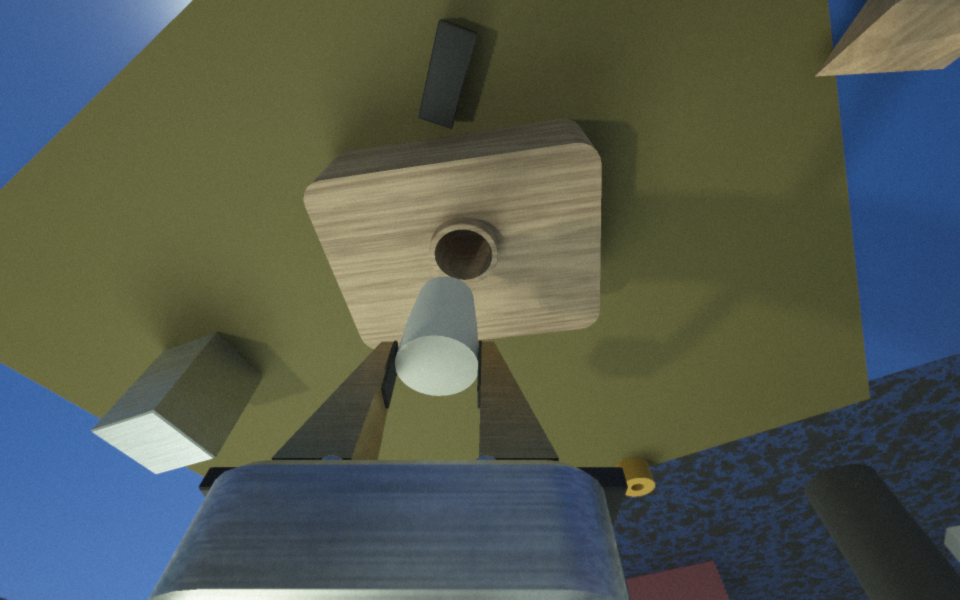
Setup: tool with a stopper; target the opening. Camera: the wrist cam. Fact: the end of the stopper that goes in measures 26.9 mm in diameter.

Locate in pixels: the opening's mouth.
[463, 255]

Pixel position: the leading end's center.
[446, 299]

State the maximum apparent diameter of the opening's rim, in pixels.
58

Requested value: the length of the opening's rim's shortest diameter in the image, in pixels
50

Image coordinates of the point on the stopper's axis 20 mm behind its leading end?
[442, 330]

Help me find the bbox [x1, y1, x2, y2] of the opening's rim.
[434, 229, 492, 279]

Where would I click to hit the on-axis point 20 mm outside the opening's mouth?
[461, 278]

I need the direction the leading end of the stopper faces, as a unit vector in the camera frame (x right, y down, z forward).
[0.00, -0.59, 0.81]

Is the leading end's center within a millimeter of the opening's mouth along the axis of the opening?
No

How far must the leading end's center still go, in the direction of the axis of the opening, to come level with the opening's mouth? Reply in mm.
33.3 mm

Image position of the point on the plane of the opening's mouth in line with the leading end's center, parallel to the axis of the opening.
[452, 258]

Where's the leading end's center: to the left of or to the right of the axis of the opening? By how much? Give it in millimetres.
5.3 mm left

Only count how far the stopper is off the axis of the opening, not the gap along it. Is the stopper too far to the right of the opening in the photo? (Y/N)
N

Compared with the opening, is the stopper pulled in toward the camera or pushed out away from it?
Pushed out
